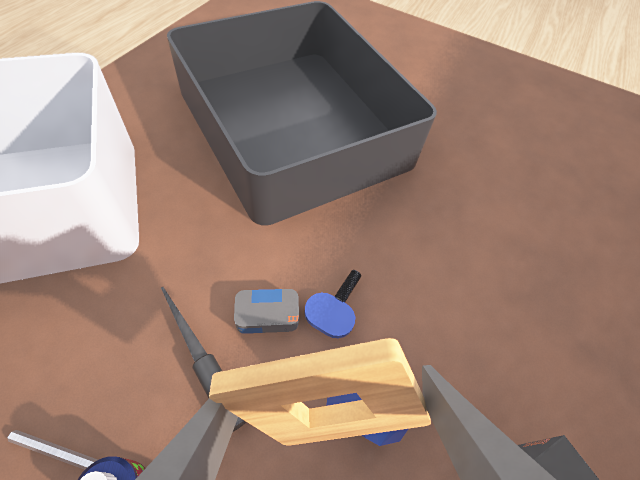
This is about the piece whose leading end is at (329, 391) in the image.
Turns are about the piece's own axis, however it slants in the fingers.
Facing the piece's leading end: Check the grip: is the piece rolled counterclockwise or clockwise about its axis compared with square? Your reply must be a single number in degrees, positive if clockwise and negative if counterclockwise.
18
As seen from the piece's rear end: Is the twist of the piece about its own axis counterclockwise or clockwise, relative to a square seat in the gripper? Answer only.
Counterclockwise
